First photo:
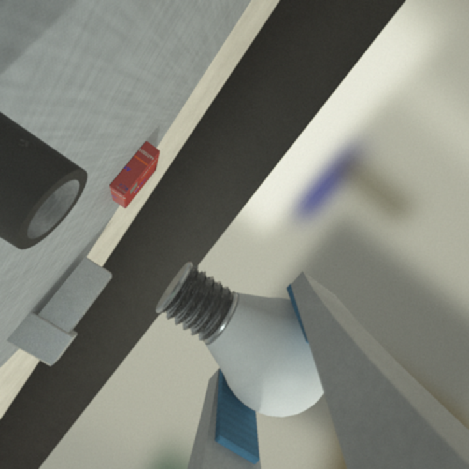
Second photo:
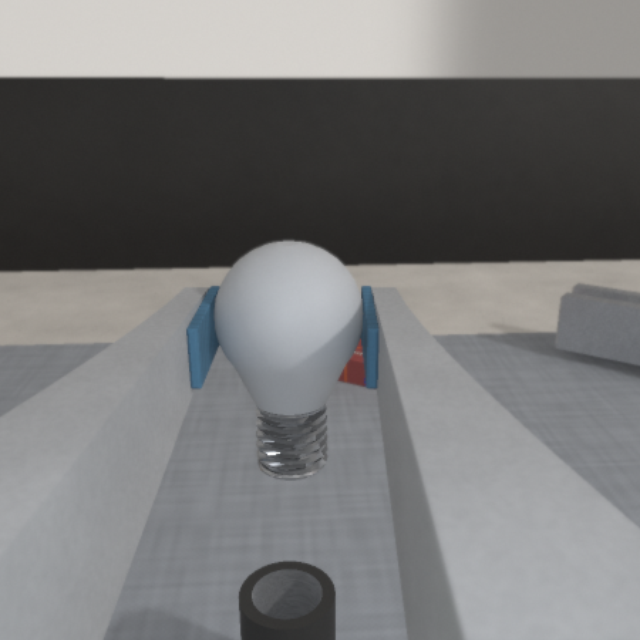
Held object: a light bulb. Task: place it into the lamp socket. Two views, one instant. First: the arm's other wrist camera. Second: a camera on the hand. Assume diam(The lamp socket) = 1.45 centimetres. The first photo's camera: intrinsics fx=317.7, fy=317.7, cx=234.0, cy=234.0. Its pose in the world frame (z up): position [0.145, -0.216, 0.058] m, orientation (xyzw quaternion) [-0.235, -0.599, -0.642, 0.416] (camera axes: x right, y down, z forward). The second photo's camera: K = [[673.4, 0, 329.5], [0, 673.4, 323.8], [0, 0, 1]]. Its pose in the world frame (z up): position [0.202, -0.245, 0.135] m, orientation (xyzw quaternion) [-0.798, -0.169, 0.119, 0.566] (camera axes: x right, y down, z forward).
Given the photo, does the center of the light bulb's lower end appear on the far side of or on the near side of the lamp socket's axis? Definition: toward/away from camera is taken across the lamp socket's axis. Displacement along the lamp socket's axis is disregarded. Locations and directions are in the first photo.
Far side

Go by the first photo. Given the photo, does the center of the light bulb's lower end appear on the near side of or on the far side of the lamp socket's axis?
Far side

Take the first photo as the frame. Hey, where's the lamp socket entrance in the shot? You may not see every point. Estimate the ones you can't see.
(55, 209)

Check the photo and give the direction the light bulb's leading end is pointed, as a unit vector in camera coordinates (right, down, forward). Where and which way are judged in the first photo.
[-0.80, -0.57, -0.17]

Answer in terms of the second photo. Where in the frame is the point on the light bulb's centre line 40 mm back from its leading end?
(288, 264)

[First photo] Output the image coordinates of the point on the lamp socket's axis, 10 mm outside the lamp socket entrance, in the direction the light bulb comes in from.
(98, 237)

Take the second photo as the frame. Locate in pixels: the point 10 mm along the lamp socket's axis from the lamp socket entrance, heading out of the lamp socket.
(286, 552)

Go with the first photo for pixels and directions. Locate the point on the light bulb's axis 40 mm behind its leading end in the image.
(305, 372)

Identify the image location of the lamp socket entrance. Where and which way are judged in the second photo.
(287, 593)

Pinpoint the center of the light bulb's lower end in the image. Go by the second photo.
(292, 462)

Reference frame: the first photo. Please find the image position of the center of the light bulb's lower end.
(172, 285)

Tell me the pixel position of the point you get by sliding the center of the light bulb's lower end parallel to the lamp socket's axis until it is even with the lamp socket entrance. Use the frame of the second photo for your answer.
(294, 582)

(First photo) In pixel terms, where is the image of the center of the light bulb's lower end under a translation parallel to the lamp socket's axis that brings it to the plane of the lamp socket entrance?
(59, 211)

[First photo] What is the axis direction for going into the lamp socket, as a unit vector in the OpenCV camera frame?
[-0.80, -0.57, -0.17]

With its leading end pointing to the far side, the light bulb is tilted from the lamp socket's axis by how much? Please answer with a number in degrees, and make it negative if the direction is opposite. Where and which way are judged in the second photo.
0.0
